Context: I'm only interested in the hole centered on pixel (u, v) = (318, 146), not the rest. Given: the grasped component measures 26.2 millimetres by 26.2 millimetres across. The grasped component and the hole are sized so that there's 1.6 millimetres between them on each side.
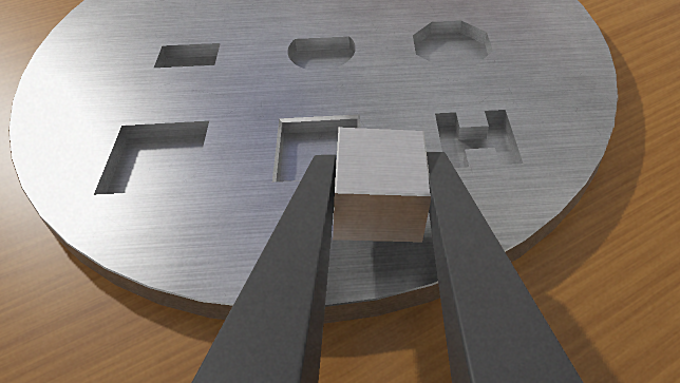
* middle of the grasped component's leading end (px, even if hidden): (377, 206)
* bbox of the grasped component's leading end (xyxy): [334, 175, 420, 241]
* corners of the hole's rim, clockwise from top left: (281, 120), (357, 116), (359, 174), (275, 179)
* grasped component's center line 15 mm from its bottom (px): (380, 173)
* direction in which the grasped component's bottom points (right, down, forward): [-0.09, 0.78, 0.62]
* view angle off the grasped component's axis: 39.9°
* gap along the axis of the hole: 10.2 mm
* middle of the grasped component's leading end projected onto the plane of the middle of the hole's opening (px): (377, 225)
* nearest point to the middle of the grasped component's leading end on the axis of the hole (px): (316, 127)
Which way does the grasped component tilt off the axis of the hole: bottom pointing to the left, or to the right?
left
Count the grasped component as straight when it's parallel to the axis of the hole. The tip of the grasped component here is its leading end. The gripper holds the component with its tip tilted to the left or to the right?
The tip is tilted to the left.
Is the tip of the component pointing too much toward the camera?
Yes
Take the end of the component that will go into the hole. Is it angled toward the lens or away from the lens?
Toward the lens
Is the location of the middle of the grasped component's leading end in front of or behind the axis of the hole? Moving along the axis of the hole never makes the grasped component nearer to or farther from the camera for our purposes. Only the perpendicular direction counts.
in front
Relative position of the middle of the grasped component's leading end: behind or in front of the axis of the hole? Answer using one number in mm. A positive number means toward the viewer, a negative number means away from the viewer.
37.4
